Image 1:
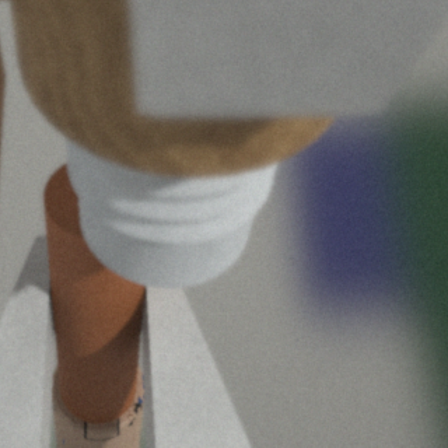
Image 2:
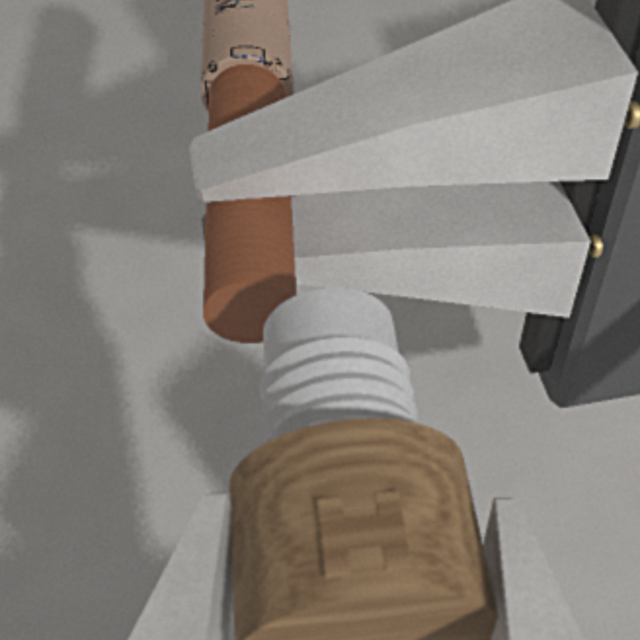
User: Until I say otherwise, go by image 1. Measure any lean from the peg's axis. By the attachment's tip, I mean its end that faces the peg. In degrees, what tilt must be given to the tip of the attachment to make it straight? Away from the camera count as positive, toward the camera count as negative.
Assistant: -2°
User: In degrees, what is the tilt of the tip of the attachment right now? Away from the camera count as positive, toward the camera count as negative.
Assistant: +2°
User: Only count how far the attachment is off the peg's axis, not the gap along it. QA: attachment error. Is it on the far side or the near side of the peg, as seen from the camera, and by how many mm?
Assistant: Near side, 12.3 mm
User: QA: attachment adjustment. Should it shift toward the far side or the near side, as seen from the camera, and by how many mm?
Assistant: Far side, 12.3 mm
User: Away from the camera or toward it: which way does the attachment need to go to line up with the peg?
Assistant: away
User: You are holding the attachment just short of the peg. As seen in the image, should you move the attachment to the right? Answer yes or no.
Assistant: No
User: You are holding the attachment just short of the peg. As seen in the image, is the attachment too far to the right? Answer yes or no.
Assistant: Yes
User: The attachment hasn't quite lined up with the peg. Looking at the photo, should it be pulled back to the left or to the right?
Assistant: It should be pulled back to the left.
